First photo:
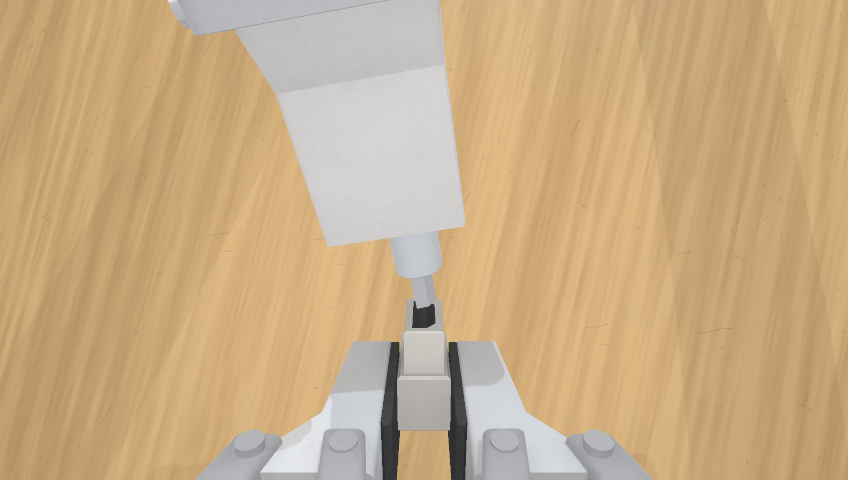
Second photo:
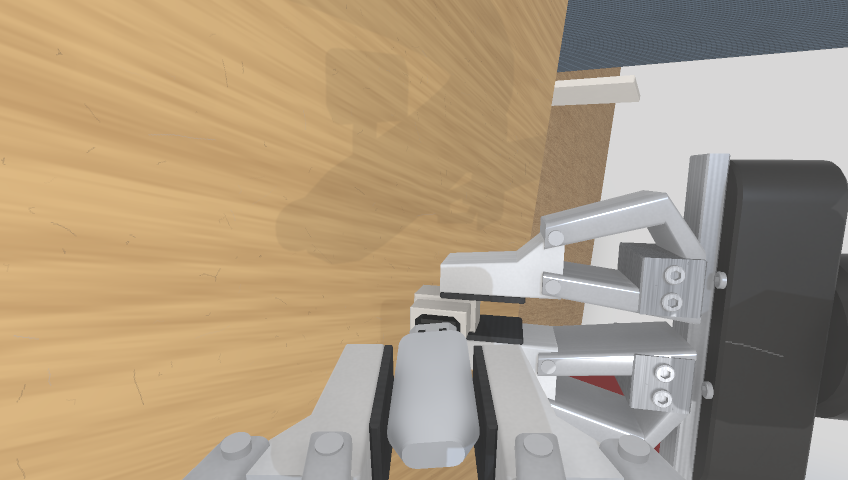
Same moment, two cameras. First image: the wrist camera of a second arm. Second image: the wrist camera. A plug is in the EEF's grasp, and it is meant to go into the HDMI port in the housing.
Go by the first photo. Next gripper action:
Tilt the plug's back end 9° right and 13° away from the camera, pivoting on its tip. Roll it 5° clockwise, as seen from its back end. Then push it straight in.
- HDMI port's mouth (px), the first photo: [423, 313]
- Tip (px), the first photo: [423, 289]
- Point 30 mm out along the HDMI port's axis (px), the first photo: [423, 184]
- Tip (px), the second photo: [433, 329]
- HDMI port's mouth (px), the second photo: [437, 323]
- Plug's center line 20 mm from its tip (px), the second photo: [433, 368]
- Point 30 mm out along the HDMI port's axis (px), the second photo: [411, 362]
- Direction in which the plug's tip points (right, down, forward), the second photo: [0.02, -0.31, 0.95]
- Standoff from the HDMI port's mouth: 6.1 mm
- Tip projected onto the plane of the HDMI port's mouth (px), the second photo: [437, 323]
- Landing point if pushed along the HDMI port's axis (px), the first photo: [423, 313]
